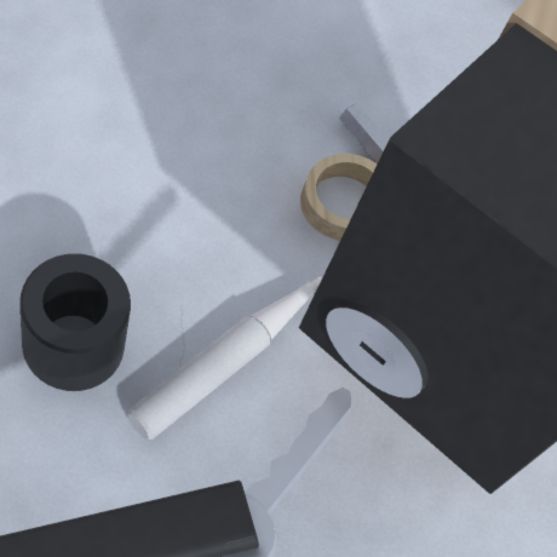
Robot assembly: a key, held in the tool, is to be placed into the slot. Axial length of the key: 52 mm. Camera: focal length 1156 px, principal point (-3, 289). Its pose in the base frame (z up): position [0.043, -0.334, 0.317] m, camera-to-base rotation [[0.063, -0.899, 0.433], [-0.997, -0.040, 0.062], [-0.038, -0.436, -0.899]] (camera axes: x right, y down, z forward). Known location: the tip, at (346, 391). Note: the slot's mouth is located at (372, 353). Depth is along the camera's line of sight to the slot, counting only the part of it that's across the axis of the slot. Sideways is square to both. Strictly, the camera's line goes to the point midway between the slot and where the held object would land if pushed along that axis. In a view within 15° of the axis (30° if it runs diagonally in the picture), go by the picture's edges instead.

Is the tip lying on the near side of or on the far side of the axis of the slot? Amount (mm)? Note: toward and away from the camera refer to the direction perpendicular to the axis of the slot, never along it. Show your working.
Tip at (346, 391), slot at (372, 353)
Gap along the axis ≈ 6.5 mm
Pushed straight in, it lands at (366, 373)
Its miss has a component of 19.1 px to the far side
Scale that way ≈ 2.07 px/mm
Offset = 19.1 / 2.07 = 9.2 mm
So: 9.2 mm to the far side

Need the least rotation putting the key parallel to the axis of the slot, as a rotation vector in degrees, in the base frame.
[0, 0, -6]

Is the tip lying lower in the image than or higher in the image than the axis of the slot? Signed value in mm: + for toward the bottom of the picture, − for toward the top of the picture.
2.0

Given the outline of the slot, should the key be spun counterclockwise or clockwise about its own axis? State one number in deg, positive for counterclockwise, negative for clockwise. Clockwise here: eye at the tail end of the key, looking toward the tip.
-19

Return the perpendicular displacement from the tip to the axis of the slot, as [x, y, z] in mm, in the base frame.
[0.8, 0.8, 9.4]

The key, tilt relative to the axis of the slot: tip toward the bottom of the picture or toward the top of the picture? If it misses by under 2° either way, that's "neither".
up

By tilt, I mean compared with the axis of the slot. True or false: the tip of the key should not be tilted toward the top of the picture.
True
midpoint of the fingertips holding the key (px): (252, 522)
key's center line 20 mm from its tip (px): (293, 458)
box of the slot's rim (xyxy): [359, 340, 386, 365]
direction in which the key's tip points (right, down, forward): [0.66, -0.69, 0.30]
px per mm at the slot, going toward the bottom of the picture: 4.8
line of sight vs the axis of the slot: 63°
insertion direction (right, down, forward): [0.74, -0.62, 0.27]
